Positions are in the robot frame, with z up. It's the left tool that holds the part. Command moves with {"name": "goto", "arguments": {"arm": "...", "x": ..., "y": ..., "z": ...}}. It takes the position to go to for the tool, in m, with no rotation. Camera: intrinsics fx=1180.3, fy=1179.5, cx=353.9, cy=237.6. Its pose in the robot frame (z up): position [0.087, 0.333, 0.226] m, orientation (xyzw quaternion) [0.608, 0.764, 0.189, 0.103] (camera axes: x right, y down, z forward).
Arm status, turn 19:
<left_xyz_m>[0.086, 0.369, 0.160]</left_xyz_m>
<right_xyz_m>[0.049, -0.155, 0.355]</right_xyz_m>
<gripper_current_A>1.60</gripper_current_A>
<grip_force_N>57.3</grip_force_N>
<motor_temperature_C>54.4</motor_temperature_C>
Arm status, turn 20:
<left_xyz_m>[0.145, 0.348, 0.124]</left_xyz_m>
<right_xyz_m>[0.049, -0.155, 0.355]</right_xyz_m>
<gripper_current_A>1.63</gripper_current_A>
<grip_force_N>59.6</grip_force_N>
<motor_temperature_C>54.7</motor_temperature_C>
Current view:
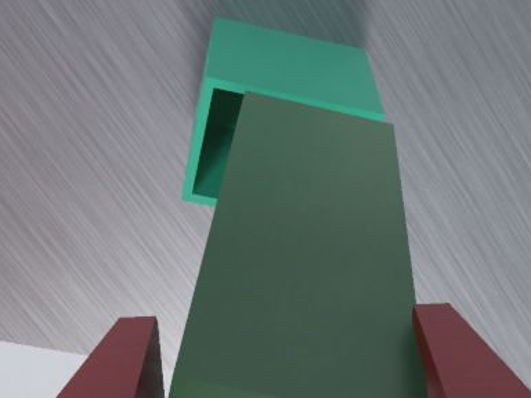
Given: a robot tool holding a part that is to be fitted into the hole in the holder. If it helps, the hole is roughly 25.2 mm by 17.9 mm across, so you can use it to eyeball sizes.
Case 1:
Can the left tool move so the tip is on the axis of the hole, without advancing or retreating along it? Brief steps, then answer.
Now at [0.145, 0.348, 0.124]
Move by [0.005, -0.003, 0.000]
x: 0.145 + 0.005 = 0.150
y: 0.348 - 0.003 = 0.345
z: 0.124 + 0.000 = 0.124
=> {"name": "goto", "arguments": {"arm": "left", "x": 0.150, "y": 0.345, "z": 0.124}}
